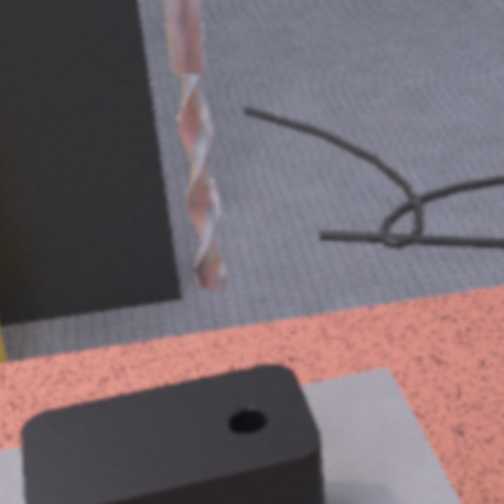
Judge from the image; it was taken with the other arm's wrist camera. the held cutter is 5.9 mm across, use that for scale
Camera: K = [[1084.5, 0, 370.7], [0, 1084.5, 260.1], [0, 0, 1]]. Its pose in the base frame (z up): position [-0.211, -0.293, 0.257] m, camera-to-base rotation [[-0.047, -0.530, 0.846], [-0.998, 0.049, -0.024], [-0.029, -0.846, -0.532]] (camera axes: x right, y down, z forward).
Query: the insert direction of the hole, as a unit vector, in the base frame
[0.00, 0.00, -1.00]
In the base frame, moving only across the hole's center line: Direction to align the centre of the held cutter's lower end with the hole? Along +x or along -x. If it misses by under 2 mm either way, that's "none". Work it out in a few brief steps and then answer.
Move right ≈ 3.6 mm, along [0.14, -0.99, 0.00]
Move to the far side ≈ -9.2 mm, along [0.99, 0.14, 0.00]
x: 3.6 × 0.14 + -9.2 × 0.99 = -8.6 mm
So: -x
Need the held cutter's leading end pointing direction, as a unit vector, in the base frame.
[-0.05, 0.01, -1.00]
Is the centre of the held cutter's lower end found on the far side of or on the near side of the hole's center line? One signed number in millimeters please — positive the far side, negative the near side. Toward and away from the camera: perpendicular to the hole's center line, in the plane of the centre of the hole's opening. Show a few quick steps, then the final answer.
Leading end at (212,287), hole at (247,419)
Gap along the axis ≈ 25.2 mm
Pushed straight in, it lands at (225,392)
Its miss has a component of 29.8 px to the far side
Scale that way ≈ 3.25 px/mm
Offset = 29.8 / 3.25 = 9.2 mm
So: 9.2
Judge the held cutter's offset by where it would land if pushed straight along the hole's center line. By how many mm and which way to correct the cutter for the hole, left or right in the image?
3.6 mm right
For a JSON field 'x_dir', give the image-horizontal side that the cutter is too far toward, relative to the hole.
left
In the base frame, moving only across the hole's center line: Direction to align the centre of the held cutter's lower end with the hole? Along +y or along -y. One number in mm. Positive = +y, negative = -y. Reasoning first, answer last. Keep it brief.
Move right ≈ 3.6 mm, along [0.14, -0.99, 0.00]
Move to the far side ≈ -9.2 mm, along [0.99, 0.14, 0.00]
y: 3.6 × -0.99 + -9.2 × 0.14 = -4.9 mm
So: -4.9
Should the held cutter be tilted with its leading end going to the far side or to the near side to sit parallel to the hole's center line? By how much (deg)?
3 degrees to the far side
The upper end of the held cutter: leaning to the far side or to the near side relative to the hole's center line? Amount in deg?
3 degrees to the far side
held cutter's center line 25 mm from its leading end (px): (199,164)
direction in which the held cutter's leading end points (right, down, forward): [0.02, 0.87, 0.49]
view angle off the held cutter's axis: 60 degrees
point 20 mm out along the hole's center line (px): (237,335)
